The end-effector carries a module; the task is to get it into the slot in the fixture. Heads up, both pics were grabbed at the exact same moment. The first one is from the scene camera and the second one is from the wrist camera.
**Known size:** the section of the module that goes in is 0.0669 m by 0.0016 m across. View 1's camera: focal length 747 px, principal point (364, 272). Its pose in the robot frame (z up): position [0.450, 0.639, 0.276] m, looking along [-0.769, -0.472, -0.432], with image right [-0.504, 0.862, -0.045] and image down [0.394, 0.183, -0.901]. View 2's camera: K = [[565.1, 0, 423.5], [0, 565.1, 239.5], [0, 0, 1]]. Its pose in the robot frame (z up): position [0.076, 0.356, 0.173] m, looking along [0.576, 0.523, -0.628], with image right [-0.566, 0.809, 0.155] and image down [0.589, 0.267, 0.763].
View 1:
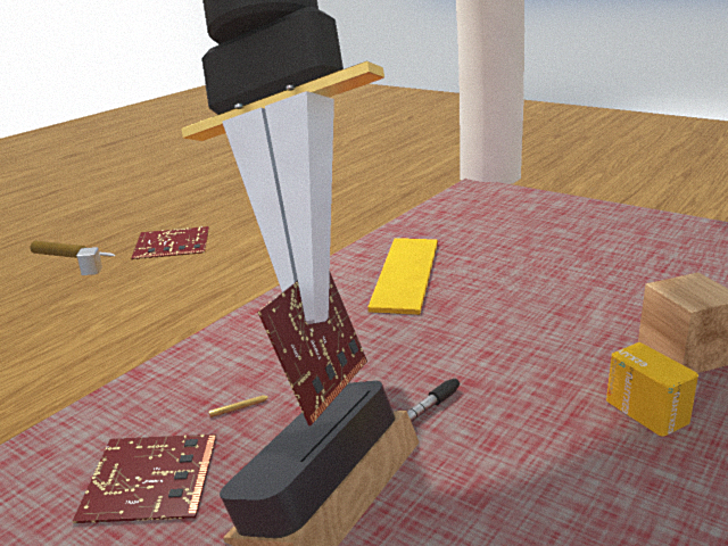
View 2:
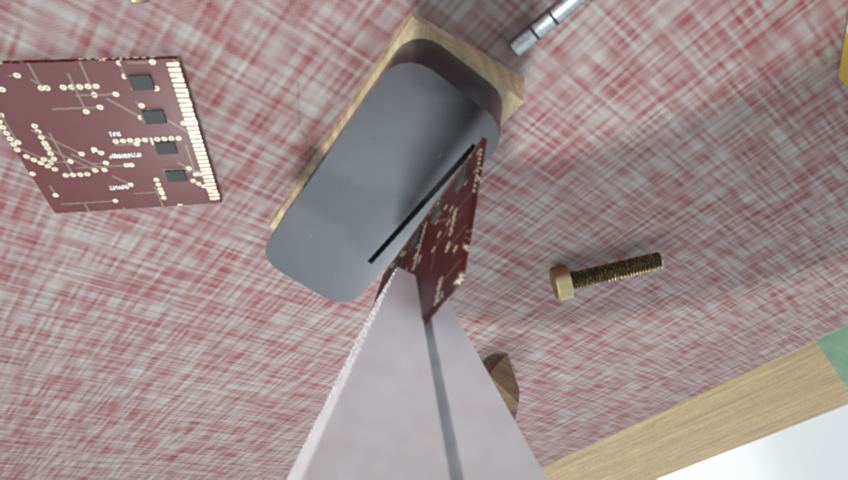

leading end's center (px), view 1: (340, 391)
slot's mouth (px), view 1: (337, 423)
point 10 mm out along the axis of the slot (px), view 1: (330, 407)
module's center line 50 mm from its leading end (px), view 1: (303, 307)
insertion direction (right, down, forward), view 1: [0.36, 0.91, 0.23]
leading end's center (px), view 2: (430, 213)
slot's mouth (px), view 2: (417, 209)
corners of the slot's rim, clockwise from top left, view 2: (471, 144), (476, 148), (372, 263), (368, 260)
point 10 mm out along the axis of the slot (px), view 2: (412, 226)
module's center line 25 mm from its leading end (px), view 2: (416, 261)
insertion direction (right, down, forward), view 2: [0.15, -0.61, 0.78]
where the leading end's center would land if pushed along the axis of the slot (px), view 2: (435, 191)
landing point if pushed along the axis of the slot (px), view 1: (349, 412)
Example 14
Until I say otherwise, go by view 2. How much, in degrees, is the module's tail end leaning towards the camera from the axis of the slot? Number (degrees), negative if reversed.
0.2
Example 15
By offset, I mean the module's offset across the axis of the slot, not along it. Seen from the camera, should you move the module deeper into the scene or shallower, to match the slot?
Deeper
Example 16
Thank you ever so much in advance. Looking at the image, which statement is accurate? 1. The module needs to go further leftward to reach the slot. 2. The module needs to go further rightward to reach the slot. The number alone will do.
1
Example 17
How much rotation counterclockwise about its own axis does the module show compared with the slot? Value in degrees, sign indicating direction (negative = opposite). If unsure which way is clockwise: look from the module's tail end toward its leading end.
5.9
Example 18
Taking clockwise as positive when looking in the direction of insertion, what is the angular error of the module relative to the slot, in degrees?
-5.9°
